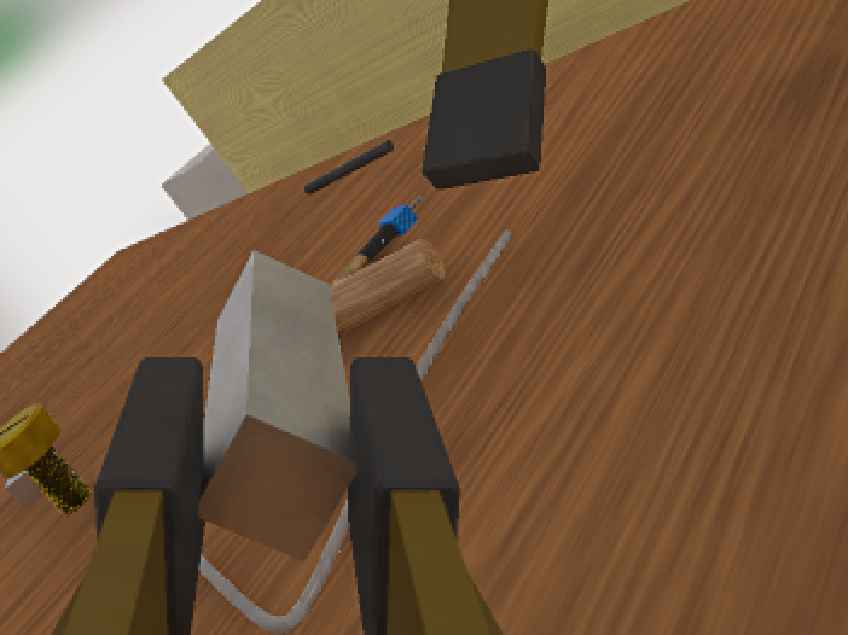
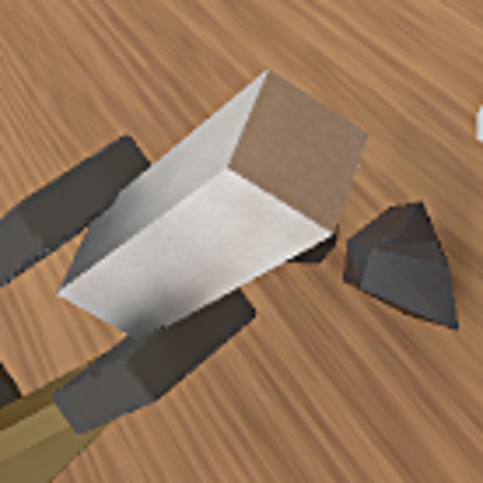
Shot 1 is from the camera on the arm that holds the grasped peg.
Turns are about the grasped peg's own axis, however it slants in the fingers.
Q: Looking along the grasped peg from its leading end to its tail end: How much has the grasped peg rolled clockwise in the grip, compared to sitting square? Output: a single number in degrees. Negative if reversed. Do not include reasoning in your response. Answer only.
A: -26
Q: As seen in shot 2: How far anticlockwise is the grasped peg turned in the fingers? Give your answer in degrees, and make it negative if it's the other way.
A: 26
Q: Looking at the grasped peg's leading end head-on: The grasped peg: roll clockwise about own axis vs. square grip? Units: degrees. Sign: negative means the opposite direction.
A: -26
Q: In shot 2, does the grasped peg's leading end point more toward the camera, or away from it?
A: Toward
